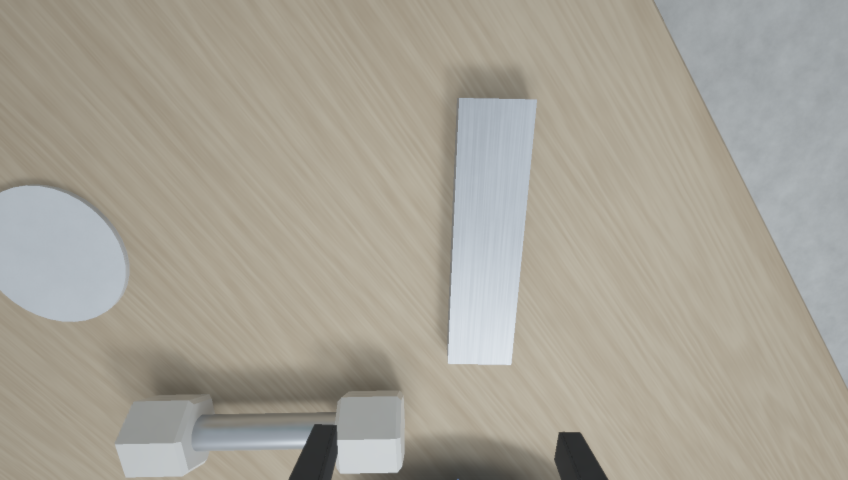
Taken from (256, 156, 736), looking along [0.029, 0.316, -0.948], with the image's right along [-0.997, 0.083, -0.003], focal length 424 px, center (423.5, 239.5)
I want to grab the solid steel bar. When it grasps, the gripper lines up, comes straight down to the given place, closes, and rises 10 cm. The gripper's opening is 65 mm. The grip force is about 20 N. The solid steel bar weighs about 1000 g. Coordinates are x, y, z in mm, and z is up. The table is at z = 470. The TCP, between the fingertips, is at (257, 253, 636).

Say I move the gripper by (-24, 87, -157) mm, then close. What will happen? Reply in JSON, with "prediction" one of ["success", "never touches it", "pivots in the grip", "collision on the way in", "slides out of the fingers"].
{"prediction": "never touches it"}

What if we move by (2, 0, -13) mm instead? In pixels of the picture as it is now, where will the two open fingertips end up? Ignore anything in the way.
(339, 409) and (538, 415)

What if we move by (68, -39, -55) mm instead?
(180, 266) and (344, 271)

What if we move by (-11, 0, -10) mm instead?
(378, 412) and (581, 418)
